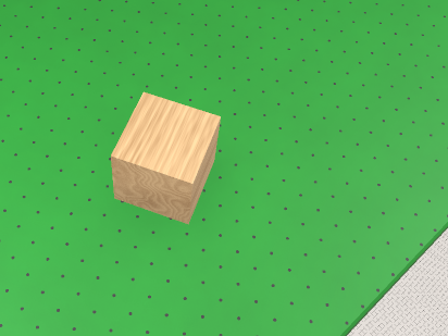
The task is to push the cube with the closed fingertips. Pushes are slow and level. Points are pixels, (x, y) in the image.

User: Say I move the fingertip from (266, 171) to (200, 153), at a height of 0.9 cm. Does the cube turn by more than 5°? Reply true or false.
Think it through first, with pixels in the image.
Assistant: In the image, it goes mostly left.
The center of mass is at (166, 158). Projected to the push's height, it's at (165, 173).
The push's line passes above the center of mass.
Pushing left, above the center of mass, turns it counterclockwise.
Answer: true
